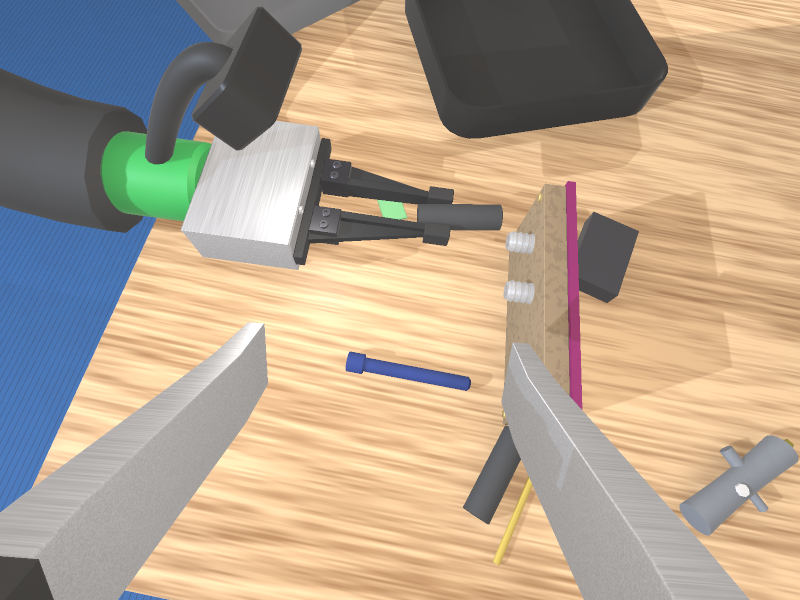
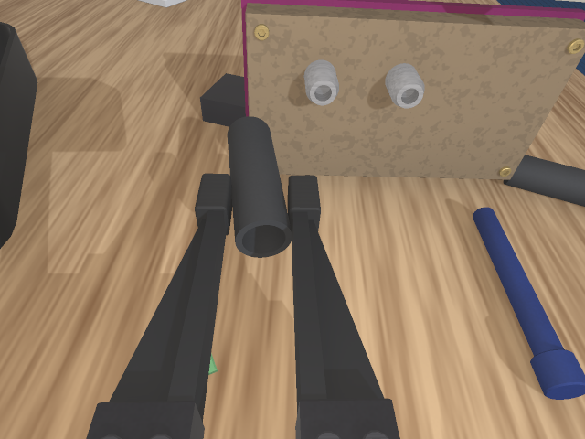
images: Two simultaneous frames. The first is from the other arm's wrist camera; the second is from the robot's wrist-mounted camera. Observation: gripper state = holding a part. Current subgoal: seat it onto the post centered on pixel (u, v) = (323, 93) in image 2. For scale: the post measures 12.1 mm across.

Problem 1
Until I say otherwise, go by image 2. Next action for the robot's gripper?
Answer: Tilt the part's back end 8 degrees left, pivoting on its leading end. Move the part 27.3 mm right and 15.5 mm towards the camera. Then guide it straight on.

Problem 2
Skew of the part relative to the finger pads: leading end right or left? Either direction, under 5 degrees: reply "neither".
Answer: left
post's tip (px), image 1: (507, 240)
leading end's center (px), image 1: (499, 217)
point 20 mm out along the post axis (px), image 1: (473, 236)
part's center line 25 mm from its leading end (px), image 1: (460, 217)
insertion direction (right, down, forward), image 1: [0.99, 0.13, 0.00]
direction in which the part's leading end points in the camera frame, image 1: [1.00, 0.00, 0.03]
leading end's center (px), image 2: (249, 135)
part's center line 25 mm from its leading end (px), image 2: (255, 178)
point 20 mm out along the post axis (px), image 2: (328, 123)
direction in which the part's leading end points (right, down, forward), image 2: [-0.16, -0.72, 0.67]
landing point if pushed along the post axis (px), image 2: (249, 133)
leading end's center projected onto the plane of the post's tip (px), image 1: (501, 217)

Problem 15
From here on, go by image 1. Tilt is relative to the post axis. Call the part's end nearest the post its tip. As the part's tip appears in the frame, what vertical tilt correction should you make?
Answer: Tip tilted down

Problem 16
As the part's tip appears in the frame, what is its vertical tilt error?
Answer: Tip tilted up
